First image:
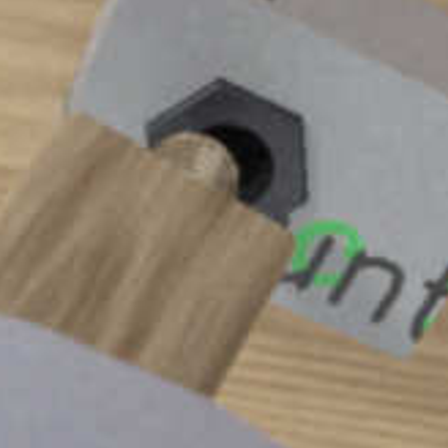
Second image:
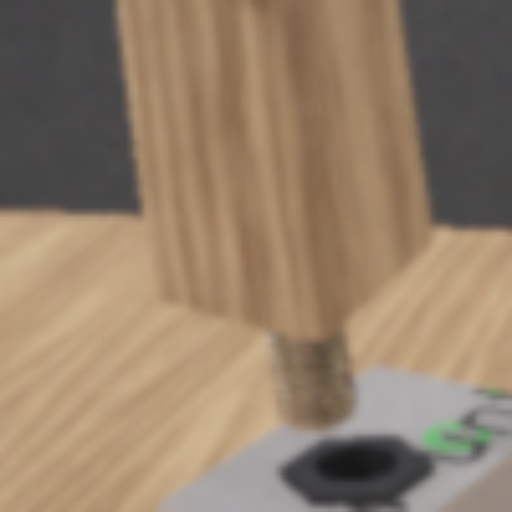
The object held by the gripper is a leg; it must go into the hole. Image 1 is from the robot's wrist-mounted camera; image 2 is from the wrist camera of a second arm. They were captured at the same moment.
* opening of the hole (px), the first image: (227, 167)
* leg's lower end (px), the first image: (195, 174)
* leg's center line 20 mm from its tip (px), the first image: (137, 268)
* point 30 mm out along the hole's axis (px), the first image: (205, 318)
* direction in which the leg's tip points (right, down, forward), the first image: [0.26, -0.63, 0.73]
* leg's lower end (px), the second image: (318, 410)
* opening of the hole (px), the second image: (356, 463)
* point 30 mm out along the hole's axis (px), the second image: (339, 235)
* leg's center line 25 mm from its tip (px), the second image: (290, 234)
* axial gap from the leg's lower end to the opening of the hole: 8.4 mm
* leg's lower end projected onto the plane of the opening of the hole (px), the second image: (323, 473)
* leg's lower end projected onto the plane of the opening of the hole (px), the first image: (201, 136)

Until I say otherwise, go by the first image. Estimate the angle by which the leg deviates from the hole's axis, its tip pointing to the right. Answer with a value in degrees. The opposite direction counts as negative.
11

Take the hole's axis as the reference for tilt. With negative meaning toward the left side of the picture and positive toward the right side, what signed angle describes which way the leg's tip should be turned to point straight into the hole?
-11°

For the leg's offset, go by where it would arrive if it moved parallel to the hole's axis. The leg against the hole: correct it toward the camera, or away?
away

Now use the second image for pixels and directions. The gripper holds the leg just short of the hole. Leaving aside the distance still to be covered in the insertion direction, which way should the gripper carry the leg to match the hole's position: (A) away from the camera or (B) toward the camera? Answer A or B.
A
